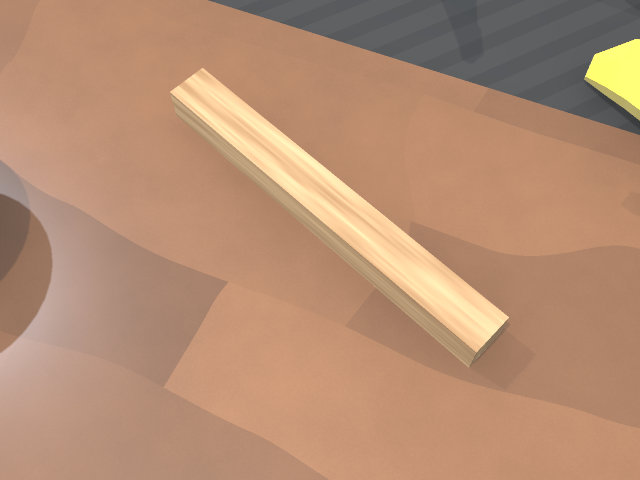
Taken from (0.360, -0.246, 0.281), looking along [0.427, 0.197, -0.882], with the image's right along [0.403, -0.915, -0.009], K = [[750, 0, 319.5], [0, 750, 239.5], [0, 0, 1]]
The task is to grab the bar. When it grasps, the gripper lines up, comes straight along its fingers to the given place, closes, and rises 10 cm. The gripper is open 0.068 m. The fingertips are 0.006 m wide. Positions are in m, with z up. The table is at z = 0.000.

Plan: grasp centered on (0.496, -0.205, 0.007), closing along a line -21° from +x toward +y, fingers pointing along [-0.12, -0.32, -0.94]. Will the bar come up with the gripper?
Yes
